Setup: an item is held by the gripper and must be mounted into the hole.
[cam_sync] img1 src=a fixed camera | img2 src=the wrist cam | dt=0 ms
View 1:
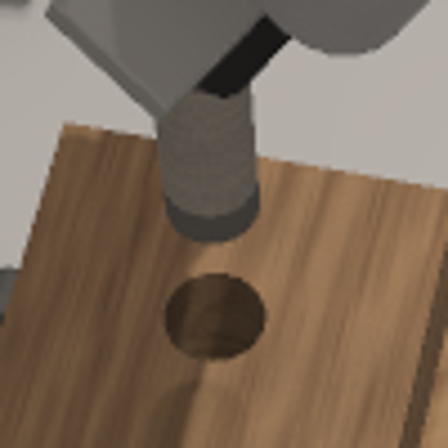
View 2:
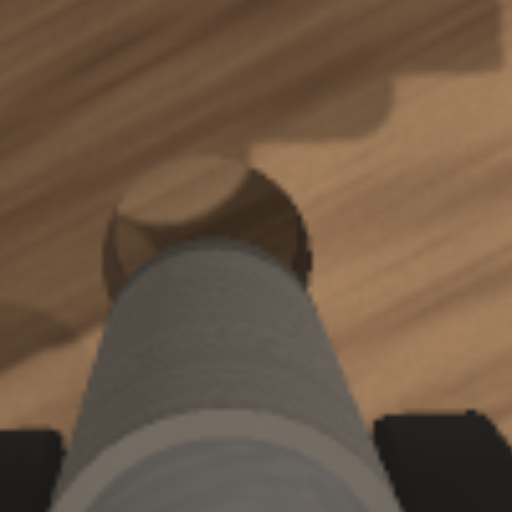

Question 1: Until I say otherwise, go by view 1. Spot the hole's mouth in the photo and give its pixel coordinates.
[214, 317]
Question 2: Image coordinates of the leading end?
[213, 207]
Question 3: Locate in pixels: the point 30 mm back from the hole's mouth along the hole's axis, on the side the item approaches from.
[204, 232]
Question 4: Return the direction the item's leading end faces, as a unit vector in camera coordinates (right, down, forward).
[0.00, 0.42, 0.91]
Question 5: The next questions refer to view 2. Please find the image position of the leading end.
[213, 346]
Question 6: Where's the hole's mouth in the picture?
[207, 261]
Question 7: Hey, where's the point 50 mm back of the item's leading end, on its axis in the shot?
[220, 470]
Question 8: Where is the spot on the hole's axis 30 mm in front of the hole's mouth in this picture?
[207, 298]
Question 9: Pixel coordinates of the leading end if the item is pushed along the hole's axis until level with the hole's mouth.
[211, 287]
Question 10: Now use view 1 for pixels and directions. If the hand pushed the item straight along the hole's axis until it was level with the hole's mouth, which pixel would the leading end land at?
[225, 322]
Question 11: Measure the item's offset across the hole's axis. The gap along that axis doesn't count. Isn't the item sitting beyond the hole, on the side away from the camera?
No
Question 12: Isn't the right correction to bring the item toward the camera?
No
